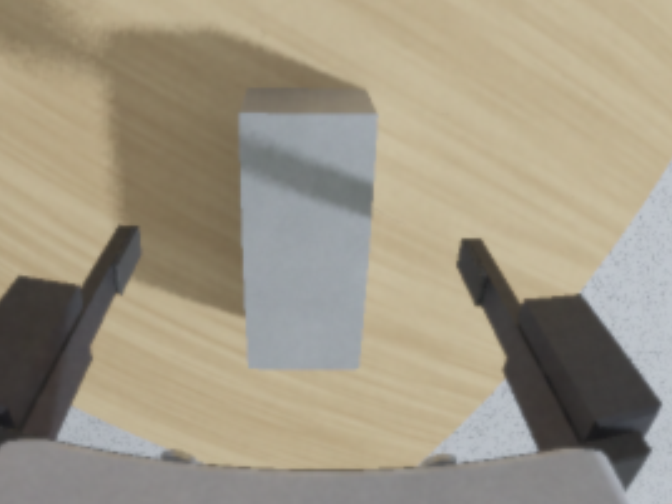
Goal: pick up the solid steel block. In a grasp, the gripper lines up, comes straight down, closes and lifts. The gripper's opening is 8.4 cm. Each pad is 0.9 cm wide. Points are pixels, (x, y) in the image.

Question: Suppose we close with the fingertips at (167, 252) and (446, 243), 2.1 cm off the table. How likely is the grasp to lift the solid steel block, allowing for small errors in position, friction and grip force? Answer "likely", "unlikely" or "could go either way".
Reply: likely
